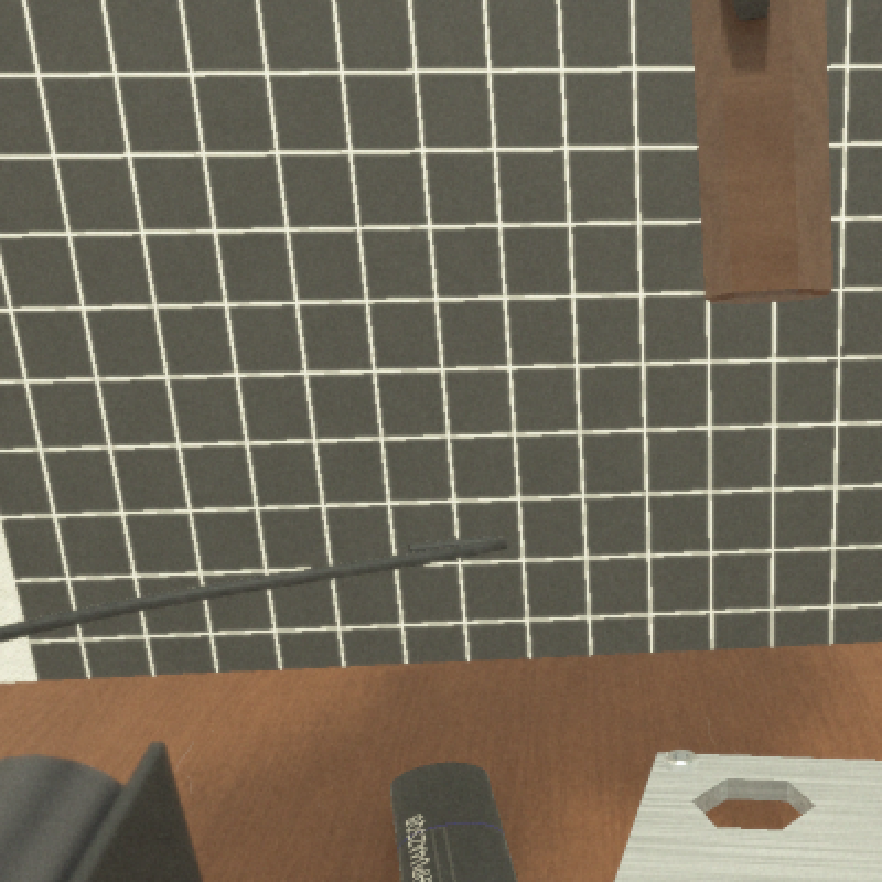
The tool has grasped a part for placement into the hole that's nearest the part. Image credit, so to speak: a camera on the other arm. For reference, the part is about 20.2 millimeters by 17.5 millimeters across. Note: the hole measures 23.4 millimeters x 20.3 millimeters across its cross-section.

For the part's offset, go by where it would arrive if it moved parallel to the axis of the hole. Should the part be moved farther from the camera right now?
Yes
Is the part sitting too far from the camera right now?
No
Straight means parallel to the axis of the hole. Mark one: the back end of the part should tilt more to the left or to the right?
right
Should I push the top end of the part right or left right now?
Right
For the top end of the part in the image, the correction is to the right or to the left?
right
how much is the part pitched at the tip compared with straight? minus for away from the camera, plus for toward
+9°
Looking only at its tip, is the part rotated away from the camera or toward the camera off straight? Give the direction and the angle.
Toward the camera, 9°
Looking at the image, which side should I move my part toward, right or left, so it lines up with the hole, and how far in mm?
Left, 2.2 mm
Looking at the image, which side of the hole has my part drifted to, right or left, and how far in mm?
Right, 2.2 mm
